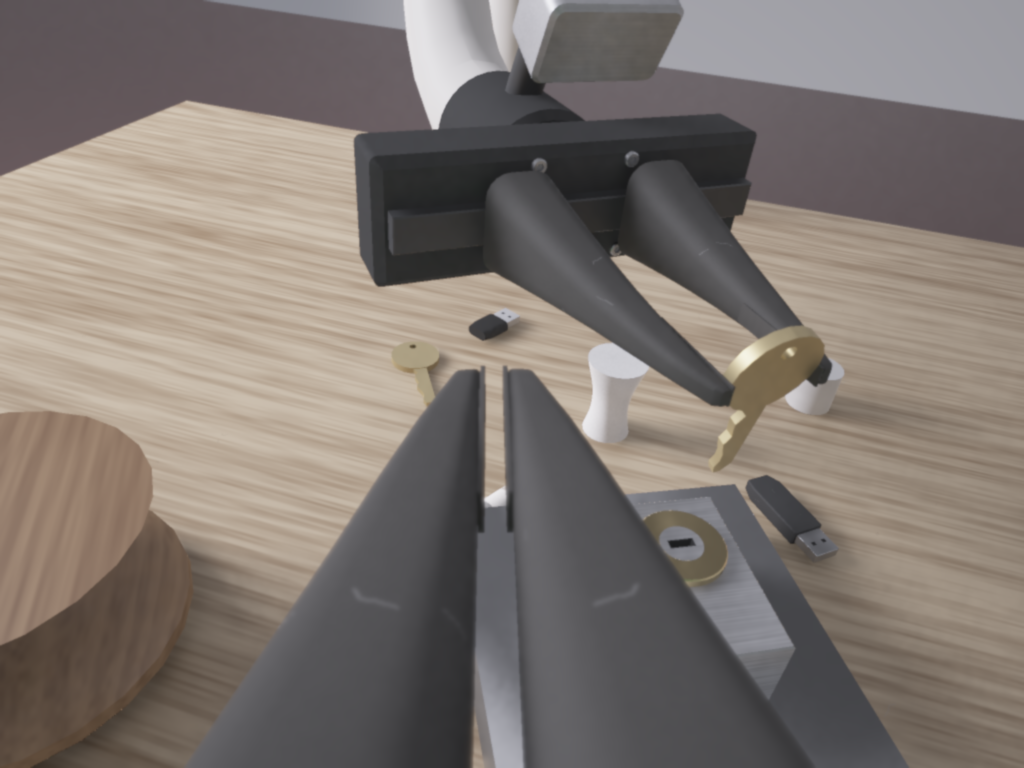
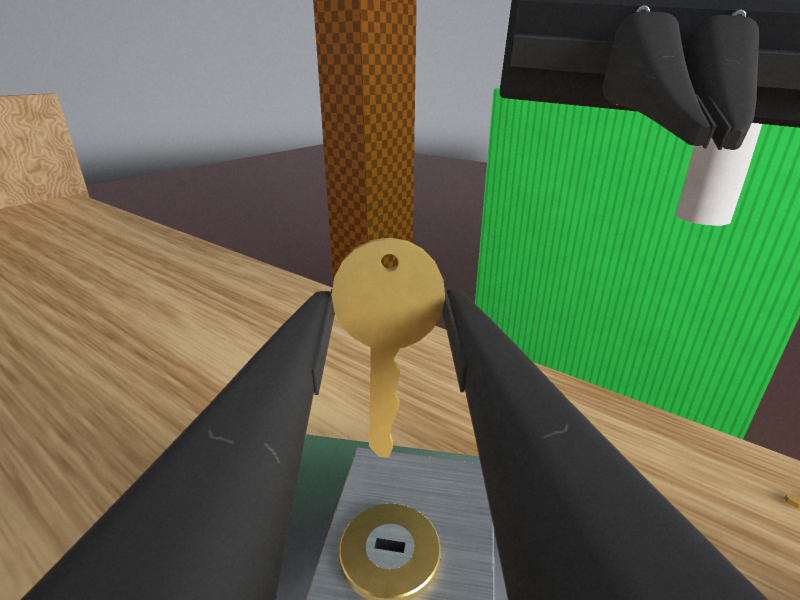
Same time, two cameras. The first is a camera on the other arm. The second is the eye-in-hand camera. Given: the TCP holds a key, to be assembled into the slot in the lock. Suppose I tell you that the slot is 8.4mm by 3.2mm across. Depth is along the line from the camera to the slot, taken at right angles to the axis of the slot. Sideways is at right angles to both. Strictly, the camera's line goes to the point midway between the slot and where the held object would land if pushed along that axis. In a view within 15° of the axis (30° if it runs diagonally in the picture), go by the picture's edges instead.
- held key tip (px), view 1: (714,468)
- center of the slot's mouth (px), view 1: (681,543)
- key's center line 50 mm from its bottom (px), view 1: (785,345)
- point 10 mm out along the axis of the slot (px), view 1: (688,520)
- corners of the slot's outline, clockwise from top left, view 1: (666,540), (692,537), (696,545), (670,548)
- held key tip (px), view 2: (384,454)
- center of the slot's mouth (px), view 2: (390,545)
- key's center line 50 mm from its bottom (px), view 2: (389,258)
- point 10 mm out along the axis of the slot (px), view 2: (389,521)
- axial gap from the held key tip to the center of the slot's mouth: 33.1 mm
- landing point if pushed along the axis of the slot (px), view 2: (385,539)
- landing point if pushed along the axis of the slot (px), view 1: (688,546)

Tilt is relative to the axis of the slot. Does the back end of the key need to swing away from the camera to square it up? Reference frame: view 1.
Yes

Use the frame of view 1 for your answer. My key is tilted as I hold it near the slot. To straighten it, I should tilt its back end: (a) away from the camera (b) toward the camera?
a

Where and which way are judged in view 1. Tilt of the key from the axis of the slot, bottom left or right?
left

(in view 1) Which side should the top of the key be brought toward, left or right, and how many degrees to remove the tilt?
Left, 7.6°

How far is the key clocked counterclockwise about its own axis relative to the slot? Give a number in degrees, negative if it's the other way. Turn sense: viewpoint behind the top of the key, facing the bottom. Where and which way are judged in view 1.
+11.1

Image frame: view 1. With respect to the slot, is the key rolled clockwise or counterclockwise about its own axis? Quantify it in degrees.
counterclockwise, 11.1°

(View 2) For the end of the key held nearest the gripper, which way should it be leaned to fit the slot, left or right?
left

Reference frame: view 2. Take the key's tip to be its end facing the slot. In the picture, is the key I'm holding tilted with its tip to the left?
Yes
